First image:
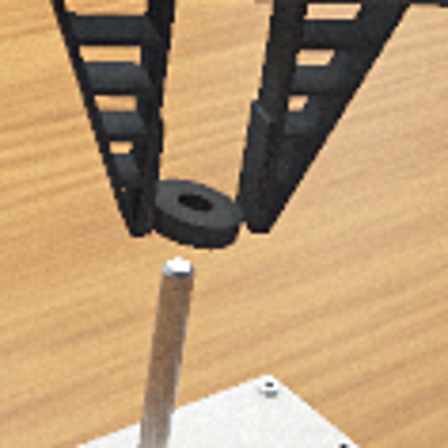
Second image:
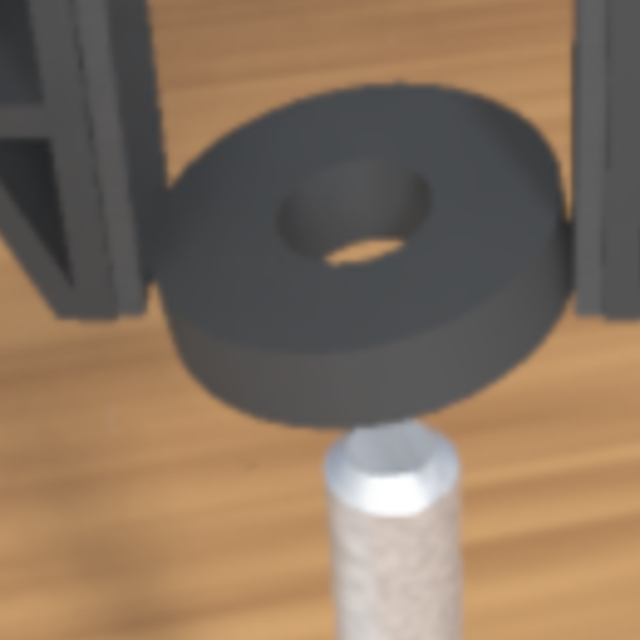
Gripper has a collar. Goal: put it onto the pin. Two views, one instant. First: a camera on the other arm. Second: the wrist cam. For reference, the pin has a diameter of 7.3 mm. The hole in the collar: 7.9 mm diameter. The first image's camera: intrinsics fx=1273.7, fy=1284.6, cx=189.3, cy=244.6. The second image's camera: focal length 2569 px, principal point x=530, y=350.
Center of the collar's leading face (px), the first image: x=189, y=224
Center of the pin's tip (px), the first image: x=179, y=264
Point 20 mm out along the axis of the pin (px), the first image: x=191, y=181
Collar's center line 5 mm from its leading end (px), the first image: x=195, y=203
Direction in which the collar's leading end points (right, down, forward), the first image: [-0.26, 0.86, 0.43]
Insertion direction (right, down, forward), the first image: [-0.13, 0.86, 0.50]
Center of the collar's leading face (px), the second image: x=373, y=290
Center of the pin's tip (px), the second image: x=390, y=448
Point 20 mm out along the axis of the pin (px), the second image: x=375, y=146
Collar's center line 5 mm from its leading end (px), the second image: x=355, y=214
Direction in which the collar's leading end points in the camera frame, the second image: [0.14, 0.73, 0.66]
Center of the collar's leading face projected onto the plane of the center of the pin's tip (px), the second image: x=381, y=437
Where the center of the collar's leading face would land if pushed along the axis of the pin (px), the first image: x=182, y=266
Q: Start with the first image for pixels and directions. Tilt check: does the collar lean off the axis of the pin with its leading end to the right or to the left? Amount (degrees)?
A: 7.5 degrees left
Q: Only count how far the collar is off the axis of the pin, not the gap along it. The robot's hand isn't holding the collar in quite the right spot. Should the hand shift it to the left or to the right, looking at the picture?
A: It should shift it to the left.
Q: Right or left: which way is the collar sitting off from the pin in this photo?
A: right
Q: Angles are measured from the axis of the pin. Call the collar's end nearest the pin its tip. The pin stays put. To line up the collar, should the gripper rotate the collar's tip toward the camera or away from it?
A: Rotate the tip 3.7° away from the camera.
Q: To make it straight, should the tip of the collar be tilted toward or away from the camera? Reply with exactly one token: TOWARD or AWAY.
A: AWAY
